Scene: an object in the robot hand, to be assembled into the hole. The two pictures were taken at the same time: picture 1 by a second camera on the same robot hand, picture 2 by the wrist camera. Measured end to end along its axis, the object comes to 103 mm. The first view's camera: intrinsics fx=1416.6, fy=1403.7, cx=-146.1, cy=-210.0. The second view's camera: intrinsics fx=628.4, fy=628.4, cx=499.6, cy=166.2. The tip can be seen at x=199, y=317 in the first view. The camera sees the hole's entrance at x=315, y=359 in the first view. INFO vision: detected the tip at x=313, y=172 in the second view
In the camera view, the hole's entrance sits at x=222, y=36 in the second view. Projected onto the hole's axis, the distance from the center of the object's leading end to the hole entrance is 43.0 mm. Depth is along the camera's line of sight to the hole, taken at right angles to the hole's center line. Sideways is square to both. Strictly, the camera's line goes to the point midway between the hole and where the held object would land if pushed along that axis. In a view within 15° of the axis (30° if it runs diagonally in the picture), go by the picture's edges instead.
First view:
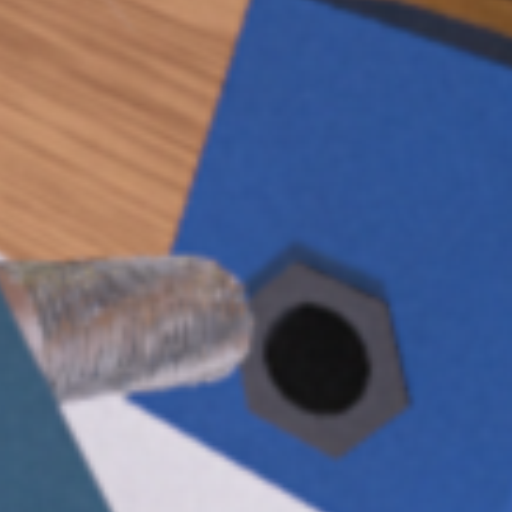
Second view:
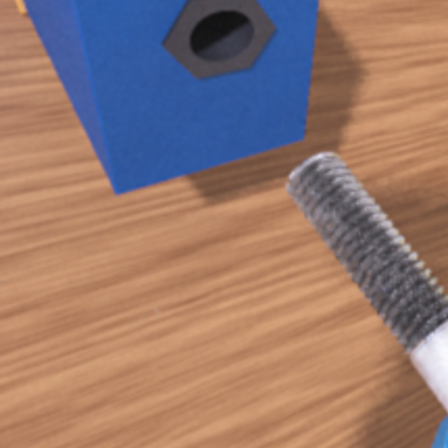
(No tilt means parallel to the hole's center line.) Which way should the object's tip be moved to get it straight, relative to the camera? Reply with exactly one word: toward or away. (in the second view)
away

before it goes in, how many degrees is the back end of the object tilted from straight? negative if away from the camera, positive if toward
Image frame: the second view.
-5°

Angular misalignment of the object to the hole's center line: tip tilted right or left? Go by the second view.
left

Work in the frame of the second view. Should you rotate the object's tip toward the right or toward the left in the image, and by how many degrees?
Toward the right, 3°

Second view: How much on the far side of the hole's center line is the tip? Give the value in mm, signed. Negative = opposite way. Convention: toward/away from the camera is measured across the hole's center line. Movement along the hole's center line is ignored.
11.5

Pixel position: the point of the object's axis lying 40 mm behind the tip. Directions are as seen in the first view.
x=39, y=332

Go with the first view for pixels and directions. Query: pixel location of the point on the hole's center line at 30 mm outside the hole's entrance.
x=243, y=391

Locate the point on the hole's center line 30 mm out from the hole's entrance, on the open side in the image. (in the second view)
x=274, y=113

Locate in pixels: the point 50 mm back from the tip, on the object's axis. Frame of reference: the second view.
x=432, y=329

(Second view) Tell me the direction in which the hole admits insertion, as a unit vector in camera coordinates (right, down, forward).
[-0.59, -0.70, 0.39]

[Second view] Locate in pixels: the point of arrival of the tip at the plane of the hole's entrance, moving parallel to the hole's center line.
x=239, y=63

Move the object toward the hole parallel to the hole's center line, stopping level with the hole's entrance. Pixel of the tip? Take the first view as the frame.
x=308, y=282
